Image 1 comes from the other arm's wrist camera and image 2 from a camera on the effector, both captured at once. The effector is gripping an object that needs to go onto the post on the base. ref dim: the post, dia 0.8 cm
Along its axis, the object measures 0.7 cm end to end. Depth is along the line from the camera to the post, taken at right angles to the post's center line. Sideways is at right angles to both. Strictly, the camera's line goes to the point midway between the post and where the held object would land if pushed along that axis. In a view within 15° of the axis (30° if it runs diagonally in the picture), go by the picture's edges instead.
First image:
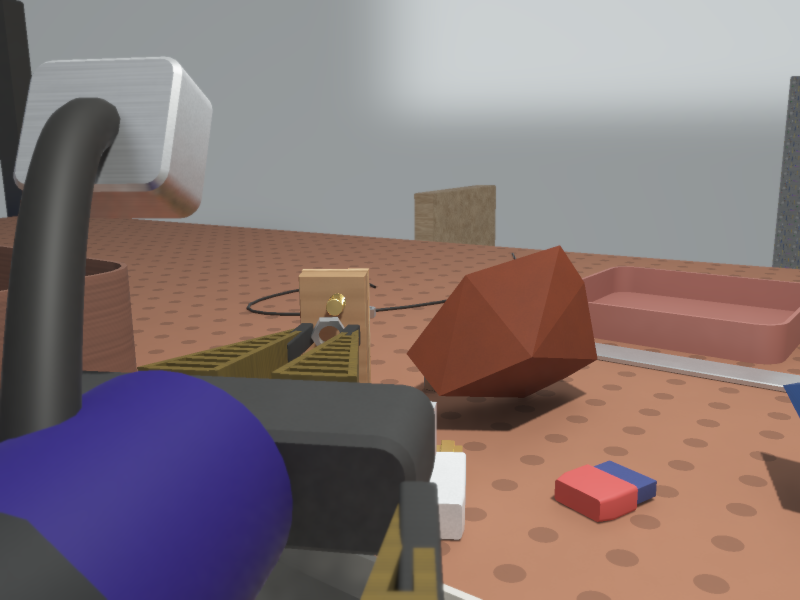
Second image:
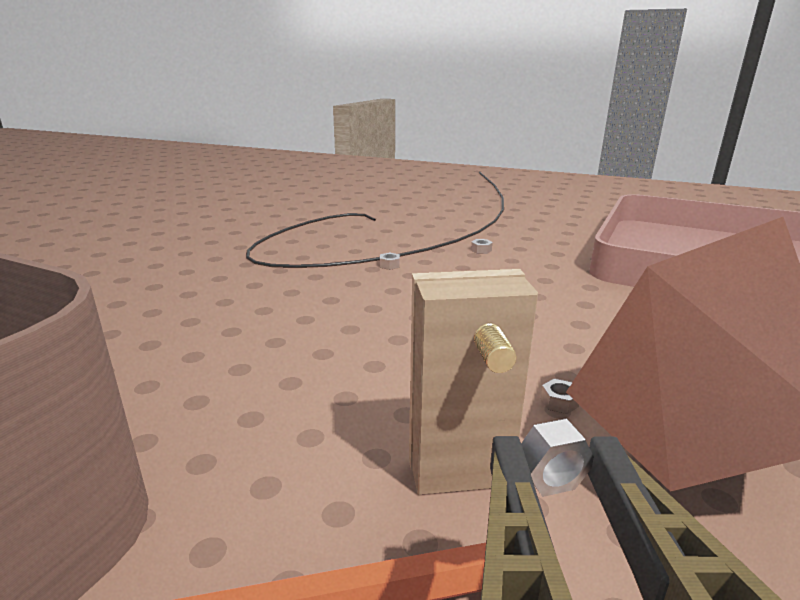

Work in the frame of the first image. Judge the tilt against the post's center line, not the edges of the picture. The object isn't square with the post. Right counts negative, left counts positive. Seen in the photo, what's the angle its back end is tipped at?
-8°

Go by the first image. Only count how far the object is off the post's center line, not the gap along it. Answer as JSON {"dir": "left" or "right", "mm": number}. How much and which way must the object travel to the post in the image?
{"dir": "left", "mm": 3.0}

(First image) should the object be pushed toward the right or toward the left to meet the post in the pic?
toward the left

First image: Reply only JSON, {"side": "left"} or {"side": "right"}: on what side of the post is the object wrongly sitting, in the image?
{"side": "right"}

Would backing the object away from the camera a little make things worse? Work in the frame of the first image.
Yes

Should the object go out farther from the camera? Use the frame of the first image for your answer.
No

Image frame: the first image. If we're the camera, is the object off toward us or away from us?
away from us
